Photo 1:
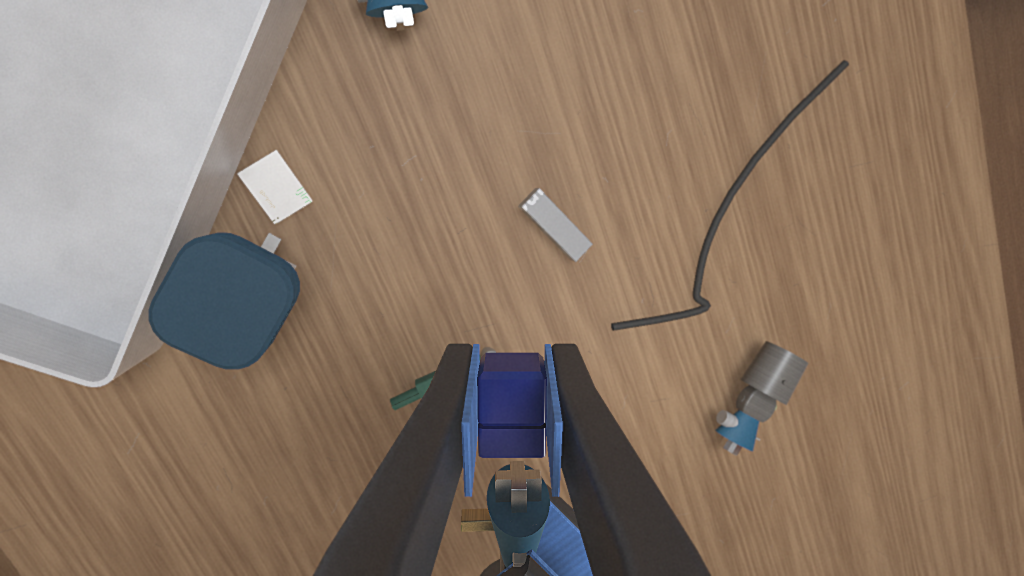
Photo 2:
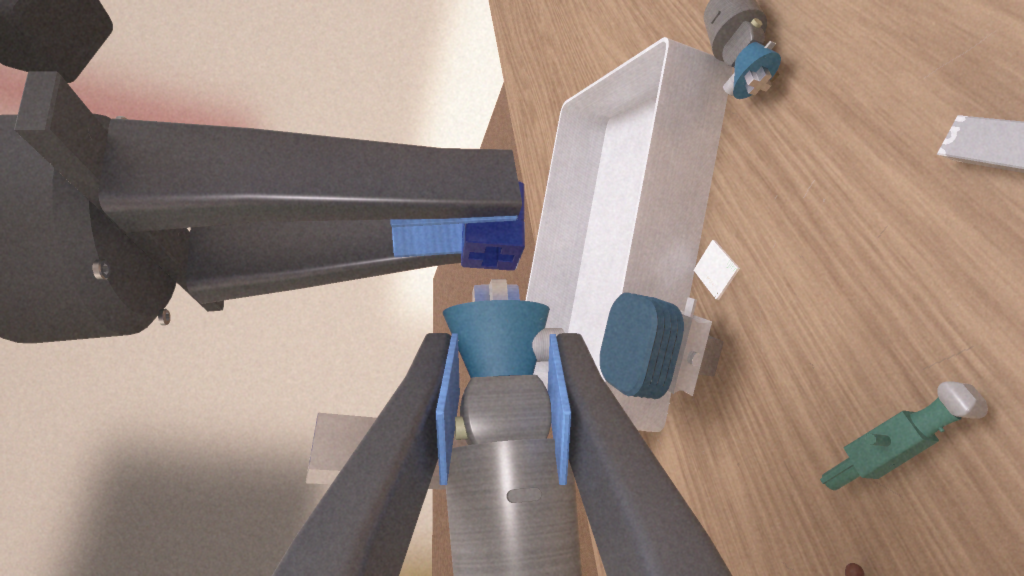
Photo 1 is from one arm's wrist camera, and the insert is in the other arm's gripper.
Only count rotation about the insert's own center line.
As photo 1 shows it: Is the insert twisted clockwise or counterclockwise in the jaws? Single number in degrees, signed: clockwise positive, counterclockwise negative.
-10

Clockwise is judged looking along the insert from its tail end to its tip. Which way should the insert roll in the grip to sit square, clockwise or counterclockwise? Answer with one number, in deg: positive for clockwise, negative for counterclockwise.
-10
